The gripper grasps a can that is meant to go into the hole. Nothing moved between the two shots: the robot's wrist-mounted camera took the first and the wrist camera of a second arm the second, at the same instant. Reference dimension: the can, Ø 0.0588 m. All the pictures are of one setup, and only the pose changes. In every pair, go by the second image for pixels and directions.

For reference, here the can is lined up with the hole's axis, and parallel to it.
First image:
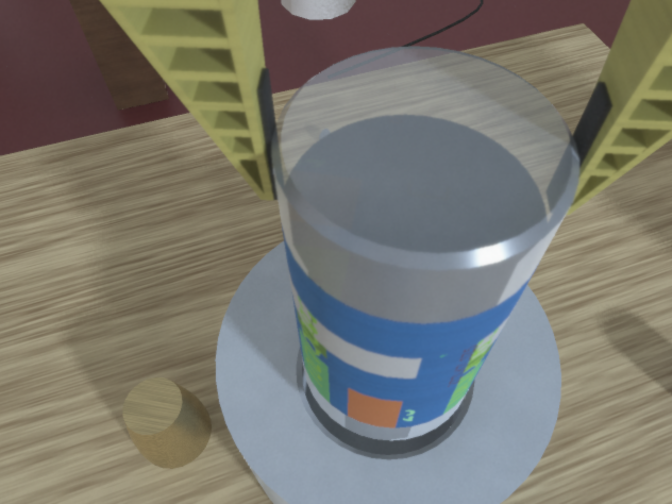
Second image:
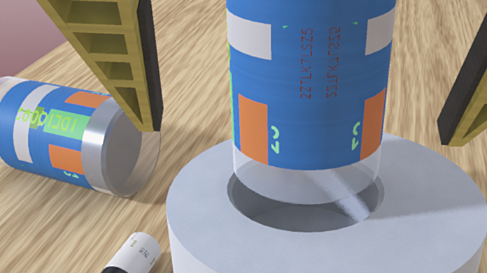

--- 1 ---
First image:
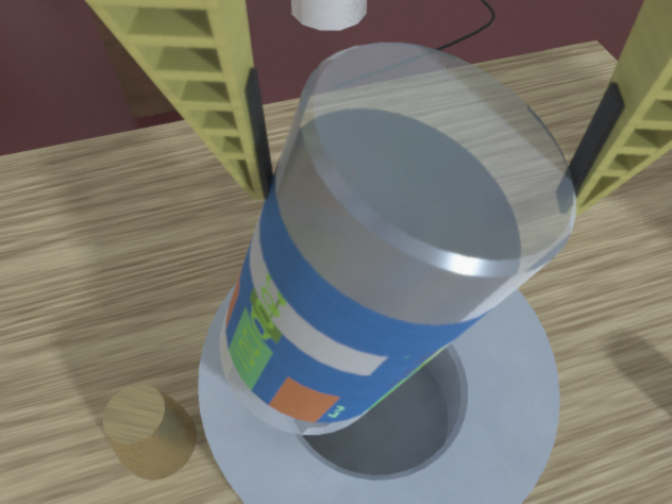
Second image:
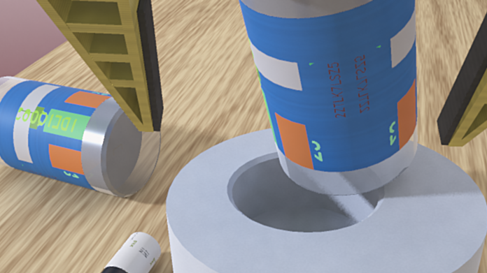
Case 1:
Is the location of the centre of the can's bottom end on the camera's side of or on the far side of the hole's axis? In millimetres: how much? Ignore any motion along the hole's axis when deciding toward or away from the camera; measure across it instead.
far side, 19 mm
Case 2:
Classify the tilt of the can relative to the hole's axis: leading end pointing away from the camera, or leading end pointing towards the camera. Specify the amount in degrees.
away, 16.4°
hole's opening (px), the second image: [304, 186]
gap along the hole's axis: 9 mm

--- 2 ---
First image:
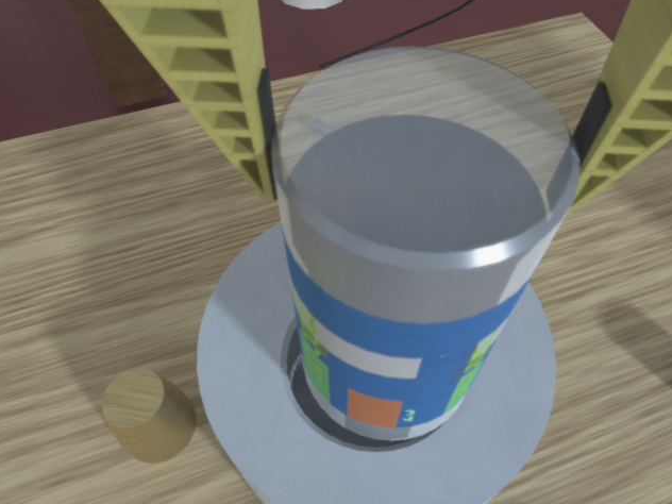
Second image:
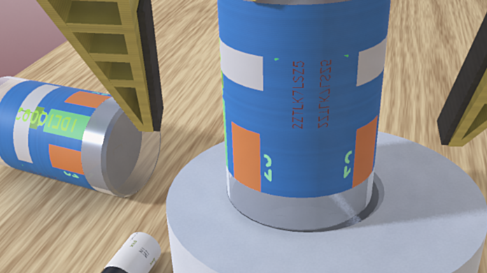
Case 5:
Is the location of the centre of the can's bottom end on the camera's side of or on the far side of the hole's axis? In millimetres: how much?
camera's side, 4 mm
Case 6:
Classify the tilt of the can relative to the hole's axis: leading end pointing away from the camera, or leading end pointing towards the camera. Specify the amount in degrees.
0.0°
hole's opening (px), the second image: [304, 186]
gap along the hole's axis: 0 mm

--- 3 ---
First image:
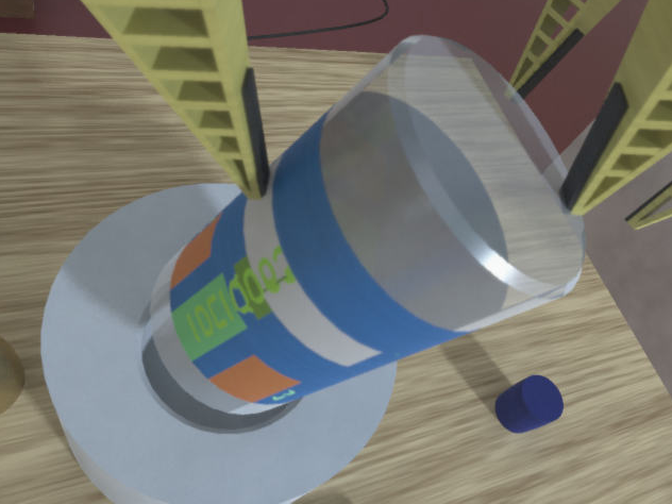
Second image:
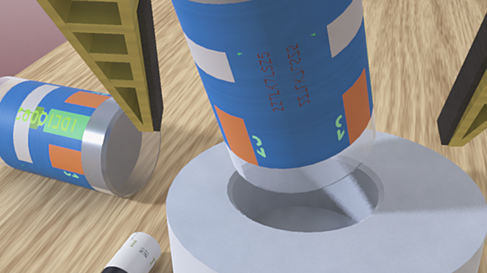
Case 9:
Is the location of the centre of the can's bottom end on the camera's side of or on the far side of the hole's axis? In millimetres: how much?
far side, 2 mm
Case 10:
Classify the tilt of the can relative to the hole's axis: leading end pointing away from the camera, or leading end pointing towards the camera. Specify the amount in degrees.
away, 18.0°
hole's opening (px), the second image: [304, 186]
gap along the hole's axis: 21 mm

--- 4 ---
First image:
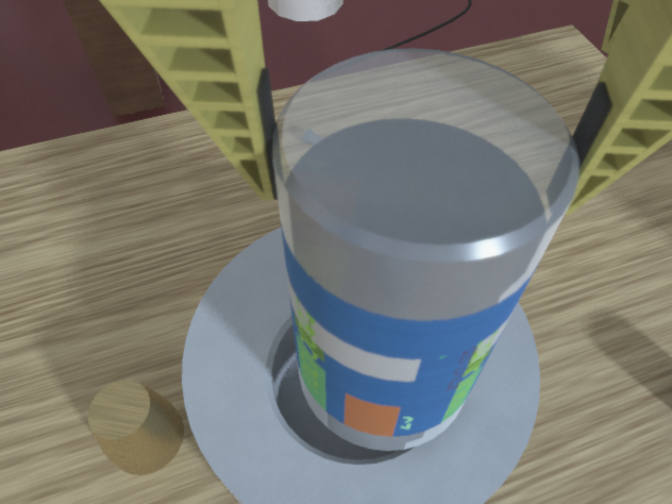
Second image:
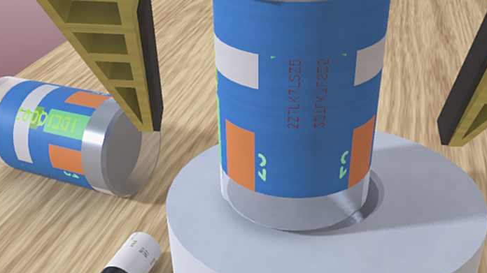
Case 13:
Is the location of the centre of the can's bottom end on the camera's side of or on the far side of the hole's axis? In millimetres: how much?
camera's side, 8 mm
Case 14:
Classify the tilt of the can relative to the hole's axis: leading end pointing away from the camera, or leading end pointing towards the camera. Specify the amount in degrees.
away, 1.4°
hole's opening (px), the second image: [304, 186]
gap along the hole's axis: 3 mm

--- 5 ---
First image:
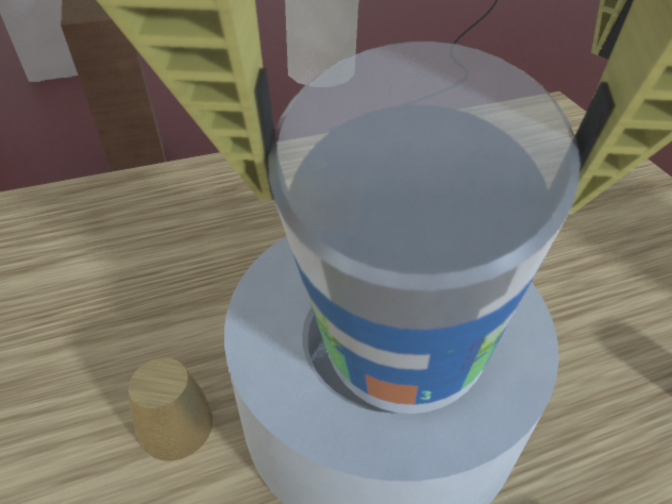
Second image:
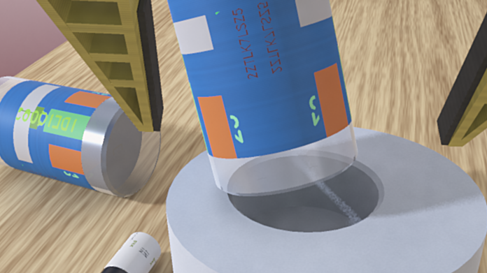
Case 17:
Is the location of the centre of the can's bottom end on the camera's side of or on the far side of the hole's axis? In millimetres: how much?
camera's side, 3 mm
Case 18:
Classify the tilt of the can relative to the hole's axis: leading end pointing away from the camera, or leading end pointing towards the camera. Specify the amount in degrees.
towards, 13.4°
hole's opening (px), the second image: [304, 186]
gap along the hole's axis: 9 mm
